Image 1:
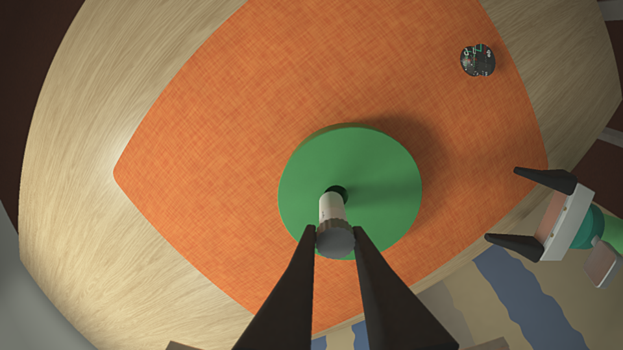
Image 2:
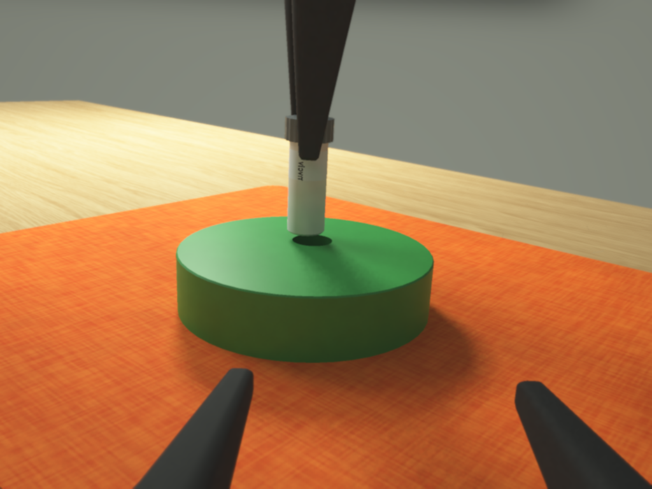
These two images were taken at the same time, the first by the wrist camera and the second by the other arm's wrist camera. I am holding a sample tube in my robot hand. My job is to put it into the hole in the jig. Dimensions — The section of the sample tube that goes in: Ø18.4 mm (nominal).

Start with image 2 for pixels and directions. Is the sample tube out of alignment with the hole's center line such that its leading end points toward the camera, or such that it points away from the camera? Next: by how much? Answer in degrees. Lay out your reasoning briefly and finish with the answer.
If it were straight, the sample tube would be seen about 74° from end-on
It's seen about 73° from end-on
Its tail end leans 74 - 73 = 1° toward the camera, so its leading end points away from the camera
Final answer: Away, 1°
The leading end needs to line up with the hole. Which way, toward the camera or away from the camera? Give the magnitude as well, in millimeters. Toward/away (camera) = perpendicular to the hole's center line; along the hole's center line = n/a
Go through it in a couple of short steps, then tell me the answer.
Image 2: leading end at (305, 231), hole at (312, 240)
Image 1: leading end at (331, 202), hole at (335, 196)
Let g be the gap along the axis, d the offset away from image 2's camera, and s the offset to the right in image 2
s ≈ -3.4 mm
In image 2 it looks 4.3 mm out along the axis: 0.96 g + 0.29 d = 4.3
In image 1 it looks -4.2 mm across the axis (right is positive): -0.95 d + 0.31 s = -4.2
Solving: g = 3.5 mm, d = 3.3 mm
Final answer: Toward, 3.3 mm
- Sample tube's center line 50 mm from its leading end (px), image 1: (334, 238)
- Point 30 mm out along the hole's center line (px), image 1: (338, 215)
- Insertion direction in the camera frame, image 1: [0.04, -0.33, 0.94]
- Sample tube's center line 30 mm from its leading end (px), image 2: (307, 171)
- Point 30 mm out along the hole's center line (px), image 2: (314, 179)
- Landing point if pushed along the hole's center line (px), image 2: (305, 237)
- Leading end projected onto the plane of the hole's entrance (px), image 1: (330, 200)
